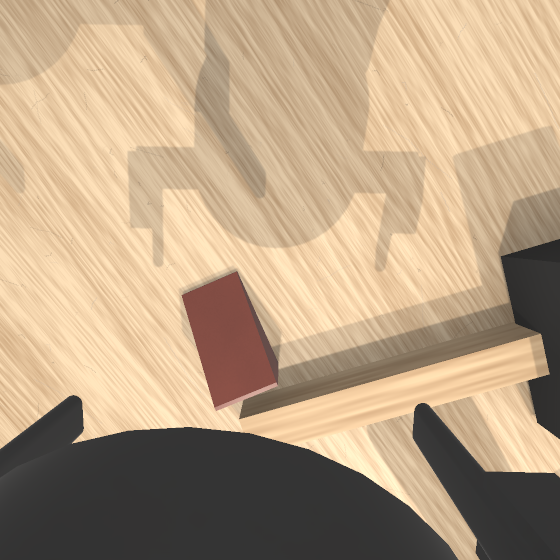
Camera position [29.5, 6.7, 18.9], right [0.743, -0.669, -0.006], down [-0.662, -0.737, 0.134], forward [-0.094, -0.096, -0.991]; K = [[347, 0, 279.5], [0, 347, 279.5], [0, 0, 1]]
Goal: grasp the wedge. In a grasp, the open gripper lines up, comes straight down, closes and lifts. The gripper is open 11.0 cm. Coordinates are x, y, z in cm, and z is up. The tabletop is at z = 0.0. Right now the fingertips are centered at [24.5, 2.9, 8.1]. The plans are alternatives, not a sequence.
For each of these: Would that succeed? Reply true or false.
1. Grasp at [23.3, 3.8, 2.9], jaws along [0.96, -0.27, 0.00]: false
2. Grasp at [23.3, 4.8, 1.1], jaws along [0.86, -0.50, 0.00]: true
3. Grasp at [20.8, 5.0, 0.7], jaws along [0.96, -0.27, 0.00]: true
